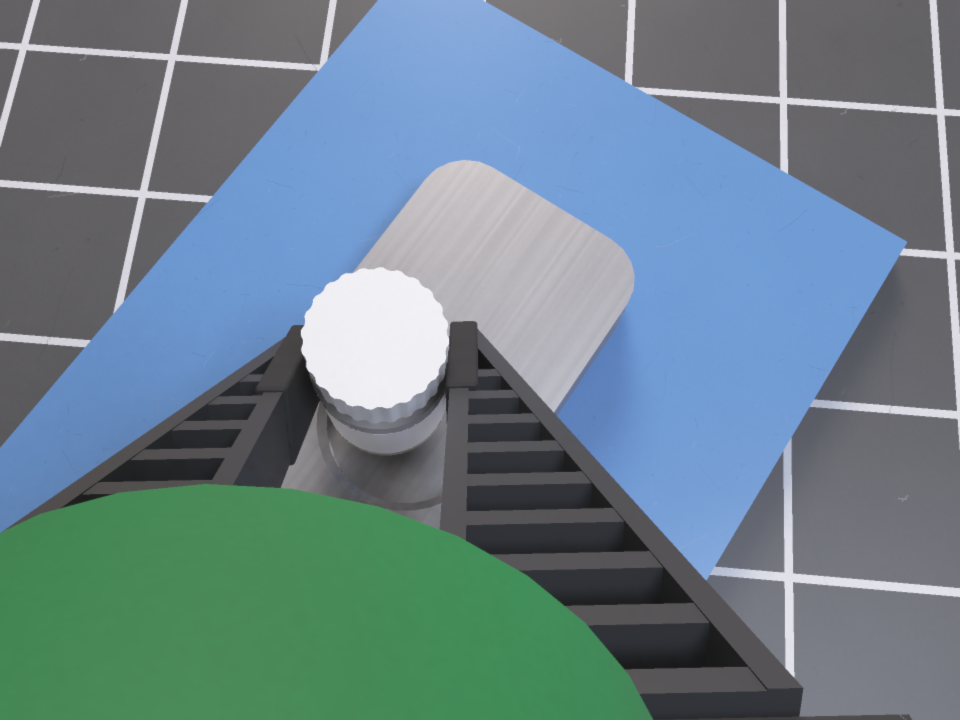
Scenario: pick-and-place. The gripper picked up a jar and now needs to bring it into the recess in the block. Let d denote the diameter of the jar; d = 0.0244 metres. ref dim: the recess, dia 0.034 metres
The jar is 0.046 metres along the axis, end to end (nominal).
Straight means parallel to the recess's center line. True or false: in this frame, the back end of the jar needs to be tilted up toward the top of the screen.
True
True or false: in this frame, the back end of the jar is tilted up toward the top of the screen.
False
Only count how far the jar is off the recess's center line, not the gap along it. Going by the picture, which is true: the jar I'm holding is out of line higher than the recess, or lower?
higher
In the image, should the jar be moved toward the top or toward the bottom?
Bottom
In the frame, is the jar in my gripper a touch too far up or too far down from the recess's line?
up
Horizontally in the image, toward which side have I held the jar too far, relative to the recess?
The left.
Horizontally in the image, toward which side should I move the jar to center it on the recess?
The right.
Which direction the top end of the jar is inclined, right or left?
It is inclined to the right.
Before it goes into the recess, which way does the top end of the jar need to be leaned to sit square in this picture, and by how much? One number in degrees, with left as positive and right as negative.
4°
